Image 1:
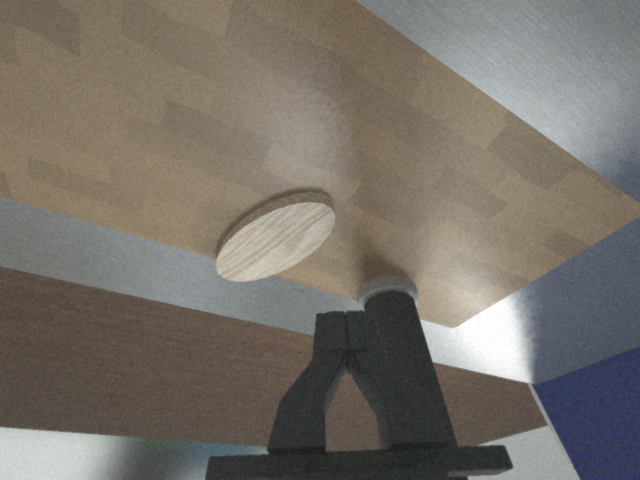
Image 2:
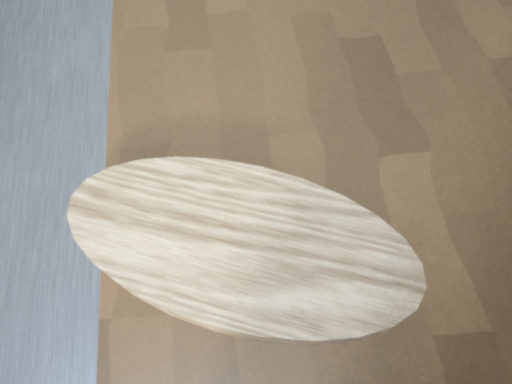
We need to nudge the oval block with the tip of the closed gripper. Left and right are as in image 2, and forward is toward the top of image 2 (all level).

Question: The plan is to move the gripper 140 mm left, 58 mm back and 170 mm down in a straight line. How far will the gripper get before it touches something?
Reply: All the way
